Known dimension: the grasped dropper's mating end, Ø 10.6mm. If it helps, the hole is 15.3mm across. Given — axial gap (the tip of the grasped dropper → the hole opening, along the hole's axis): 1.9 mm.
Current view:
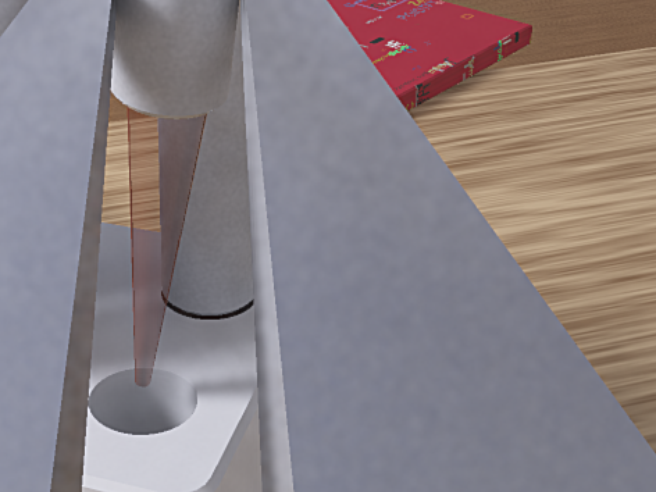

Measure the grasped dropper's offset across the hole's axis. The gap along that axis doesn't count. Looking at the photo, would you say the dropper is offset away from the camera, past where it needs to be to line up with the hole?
Yes

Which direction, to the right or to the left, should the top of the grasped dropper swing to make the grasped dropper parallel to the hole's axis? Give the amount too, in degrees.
5.4° left

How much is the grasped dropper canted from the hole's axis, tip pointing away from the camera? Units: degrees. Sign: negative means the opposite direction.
3.7

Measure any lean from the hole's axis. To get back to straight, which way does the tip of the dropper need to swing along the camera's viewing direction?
Toward the camera
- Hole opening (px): [142, 400]
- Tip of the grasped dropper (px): [142, 381]
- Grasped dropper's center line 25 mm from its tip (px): [156, 232]
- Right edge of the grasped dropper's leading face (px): [150, 382]
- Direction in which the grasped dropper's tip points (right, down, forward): [-0.07, 0.89, 0.44]
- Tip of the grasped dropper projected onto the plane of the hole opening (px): [142, 393]
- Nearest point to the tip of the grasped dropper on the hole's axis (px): [142, 388]
